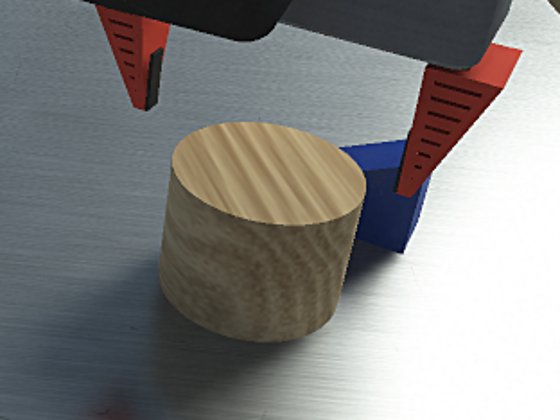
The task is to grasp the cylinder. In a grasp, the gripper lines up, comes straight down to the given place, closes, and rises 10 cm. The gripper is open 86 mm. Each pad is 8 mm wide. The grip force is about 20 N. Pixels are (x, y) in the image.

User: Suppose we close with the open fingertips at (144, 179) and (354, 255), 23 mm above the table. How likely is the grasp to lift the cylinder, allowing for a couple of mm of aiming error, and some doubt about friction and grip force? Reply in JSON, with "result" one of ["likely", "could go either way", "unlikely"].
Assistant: {"result": "could go either way"}
